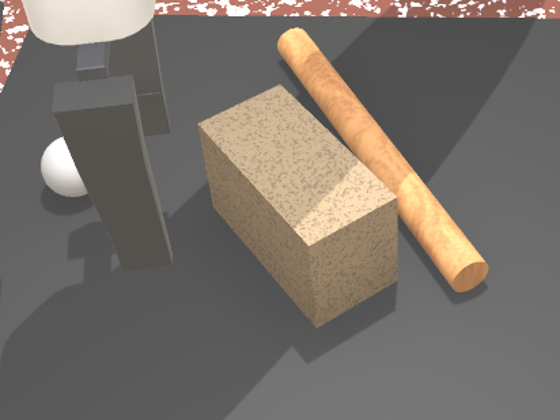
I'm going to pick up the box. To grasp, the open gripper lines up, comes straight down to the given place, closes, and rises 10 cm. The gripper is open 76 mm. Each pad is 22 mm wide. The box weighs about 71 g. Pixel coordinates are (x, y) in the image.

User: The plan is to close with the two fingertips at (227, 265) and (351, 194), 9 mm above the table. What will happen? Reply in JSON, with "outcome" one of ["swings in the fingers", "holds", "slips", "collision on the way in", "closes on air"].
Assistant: {"outcome": "holds"}
